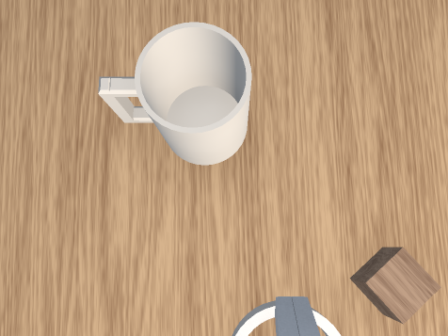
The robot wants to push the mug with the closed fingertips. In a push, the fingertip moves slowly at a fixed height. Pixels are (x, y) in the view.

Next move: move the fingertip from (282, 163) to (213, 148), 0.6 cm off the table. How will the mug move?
It slides, and turns clockwise by about 15° (seen from above).
